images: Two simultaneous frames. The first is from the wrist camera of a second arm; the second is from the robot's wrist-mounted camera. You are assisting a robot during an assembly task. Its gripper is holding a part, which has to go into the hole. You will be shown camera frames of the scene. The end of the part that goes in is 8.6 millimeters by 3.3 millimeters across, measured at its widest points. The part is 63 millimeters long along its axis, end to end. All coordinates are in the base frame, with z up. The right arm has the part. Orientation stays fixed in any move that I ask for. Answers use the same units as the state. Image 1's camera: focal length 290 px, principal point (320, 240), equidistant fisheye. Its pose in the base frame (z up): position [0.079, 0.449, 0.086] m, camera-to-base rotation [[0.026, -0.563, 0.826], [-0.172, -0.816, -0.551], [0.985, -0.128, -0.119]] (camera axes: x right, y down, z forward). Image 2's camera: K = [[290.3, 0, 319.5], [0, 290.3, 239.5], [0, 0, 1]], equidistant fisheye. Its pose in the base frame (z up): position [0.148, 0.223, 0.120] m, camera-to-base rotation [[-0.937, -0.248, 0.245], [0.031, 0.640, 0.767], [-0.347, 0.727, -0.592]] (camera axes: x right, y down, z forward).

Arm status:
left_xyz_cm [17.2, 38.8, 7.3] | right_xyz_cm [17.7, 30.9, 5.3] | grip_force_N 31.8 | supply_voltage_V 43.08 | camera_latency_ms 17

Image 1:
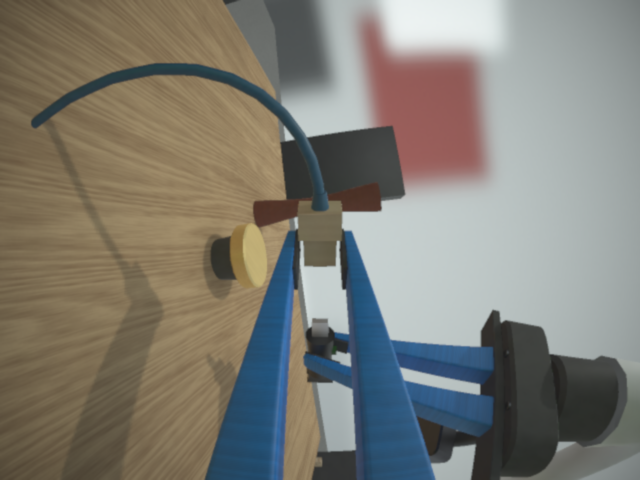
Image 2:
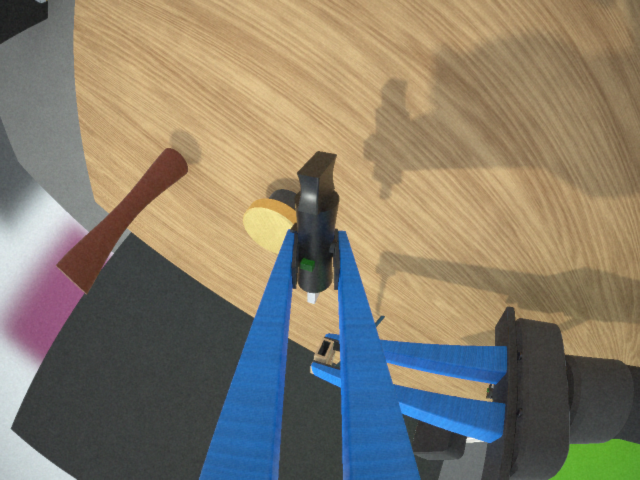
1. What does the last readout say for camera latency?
17 ms
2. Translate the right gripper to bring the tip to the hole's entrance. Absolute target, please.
[17.1, 35.3, 6.1]
